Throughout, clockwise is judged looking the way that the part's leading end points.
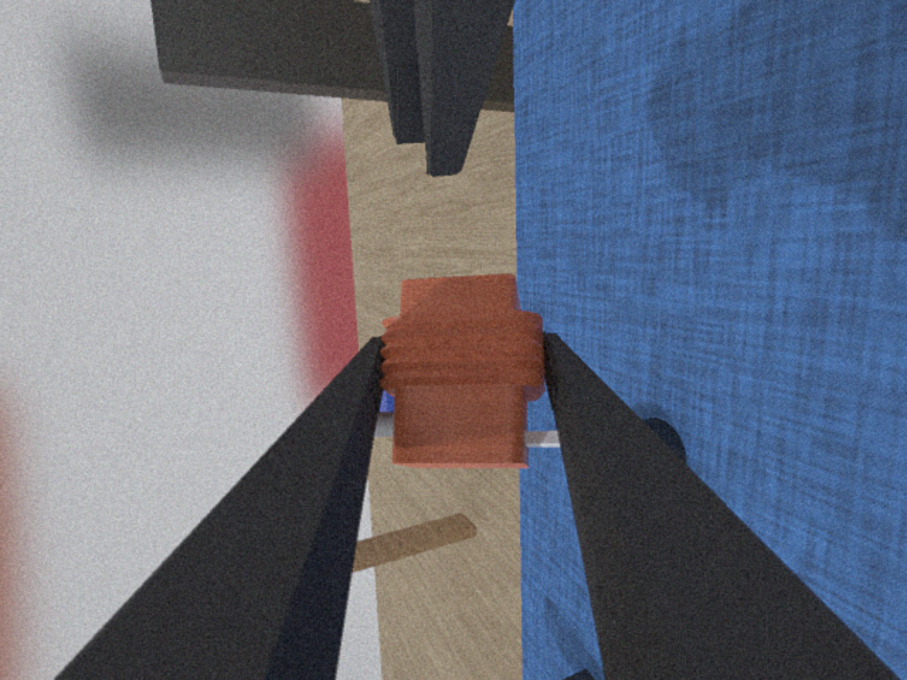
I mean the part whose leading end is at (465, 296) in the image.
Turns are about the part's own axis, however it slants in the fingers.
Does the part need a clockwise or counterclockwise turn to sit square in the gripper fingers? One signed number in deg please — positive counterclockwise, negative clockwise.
-9
